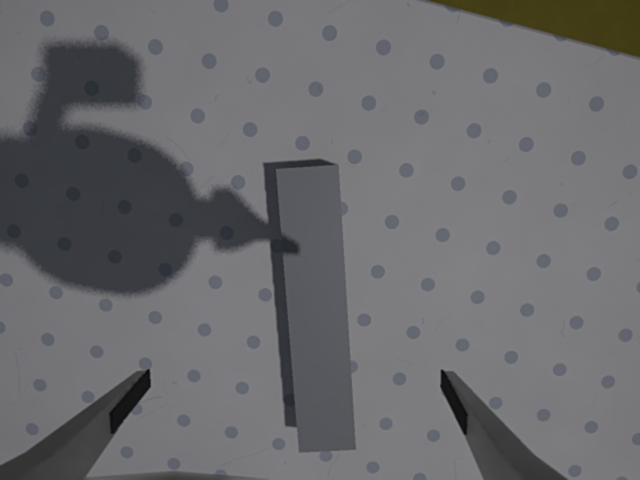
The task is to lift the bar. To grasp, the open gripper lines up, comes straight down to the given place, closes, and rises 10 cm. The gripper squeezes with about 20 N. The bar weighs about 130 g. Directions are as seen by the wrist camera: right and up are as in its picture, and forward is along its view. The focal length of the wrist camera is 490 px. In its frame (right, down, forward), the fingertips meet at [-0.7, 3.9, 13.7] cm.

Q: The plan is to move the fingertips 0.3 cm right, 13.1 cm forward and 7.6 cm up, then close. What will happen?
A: It's held firmly, and lifts cleanly.

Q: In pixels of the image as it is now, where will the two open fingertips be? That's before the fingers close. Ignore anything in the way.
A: [238, 171] and [386, 170]

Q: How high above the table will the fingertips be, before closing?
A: 1.7 cm
